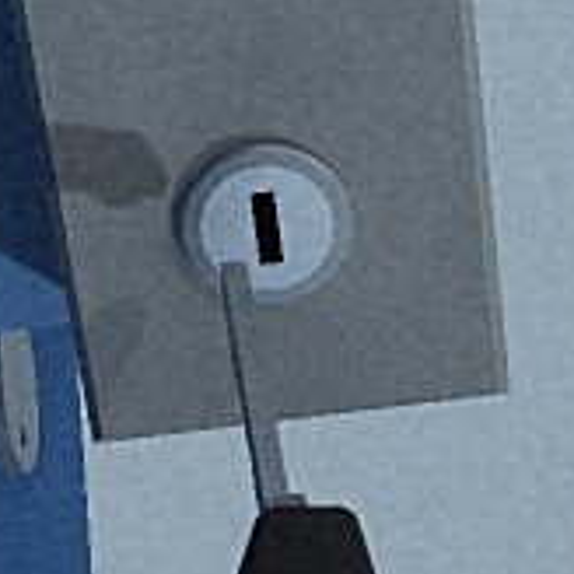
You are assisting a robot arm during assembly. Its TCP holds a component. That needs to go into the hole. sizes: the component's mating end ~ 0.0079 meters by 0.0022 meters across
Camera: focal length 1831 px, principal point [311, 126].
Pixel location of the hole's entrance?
[267, 228]
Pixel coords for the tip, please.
[231, 269]
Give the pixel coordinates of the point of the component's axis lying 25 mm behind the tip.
[267, 473]
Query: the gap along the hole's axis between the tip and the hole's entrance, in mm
9.6 mm
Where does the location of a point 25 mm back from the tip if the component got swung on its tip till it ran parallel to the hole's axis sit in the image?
[227, 389]
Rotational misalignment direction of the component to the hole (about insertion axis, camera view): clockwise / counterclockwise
clockwise
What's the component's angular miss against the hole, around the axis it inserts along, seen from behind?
6 degrees clockwise
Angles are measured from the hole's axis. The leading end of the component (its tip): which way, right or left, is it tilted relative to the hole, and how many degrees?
Left, 8°
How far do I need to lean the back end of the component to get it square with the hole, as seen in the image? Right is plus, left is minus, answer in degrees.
-8°
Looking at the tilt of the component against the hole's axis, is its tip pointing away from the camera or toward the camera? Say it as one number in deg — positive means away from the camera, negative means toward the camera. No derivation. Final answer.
-23
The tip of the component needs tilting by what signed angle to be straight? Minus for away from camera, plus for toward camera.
-23°
